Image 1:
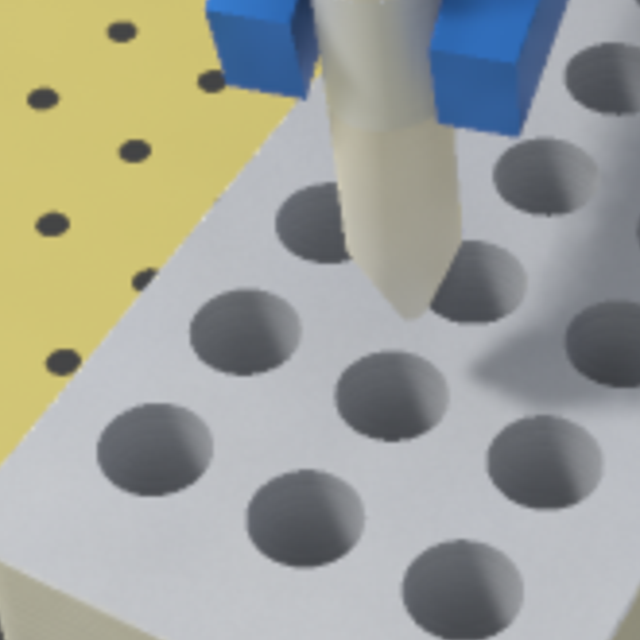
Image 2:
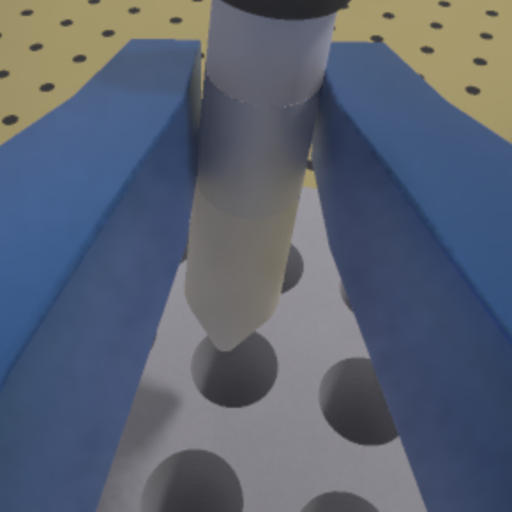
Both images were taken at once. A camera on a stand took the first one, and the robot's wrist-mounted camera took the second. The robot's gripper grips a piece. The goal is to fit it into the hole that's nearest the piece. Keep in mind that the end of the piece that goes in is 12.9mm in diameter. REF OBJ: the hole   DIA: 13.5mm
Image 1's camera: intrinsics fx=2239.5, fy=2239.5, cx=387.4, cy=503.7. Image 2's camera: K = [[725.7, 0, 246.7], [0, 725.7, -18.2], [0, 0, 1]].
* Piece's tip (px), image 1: (411, 309)
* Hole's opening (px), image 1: (392, 395)
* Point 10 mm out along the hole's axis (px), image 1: (391, 340)
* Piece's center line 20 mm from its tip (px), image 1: (397, 178)
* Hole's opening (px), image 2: (234, 365)
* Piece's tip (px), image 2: (224, 340)
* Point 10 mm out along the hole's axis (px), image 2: (234, 321)
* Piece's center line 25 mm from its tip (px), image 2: (242, 218)
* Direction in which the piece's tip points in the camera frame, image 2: [-0.10, 0.86, 0.50]
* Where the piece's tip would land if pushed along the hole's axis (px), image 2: (224, 389)
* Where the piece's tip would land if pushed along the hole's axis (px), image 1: (411, 371)
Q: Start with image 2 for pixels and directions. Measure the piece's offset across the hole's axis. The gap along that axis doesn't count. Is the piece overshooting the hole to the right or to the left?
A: left
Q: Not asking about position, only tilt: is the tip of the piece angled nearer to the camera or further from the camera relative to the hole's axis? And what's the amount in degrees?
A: 3 deg further
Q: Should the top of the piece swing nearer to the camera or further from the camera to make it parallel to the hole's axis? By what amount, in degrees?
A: 3 deg further
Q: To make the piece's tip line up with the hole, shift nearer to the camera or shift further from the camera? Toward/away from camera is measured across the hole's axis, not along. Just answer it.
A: Further
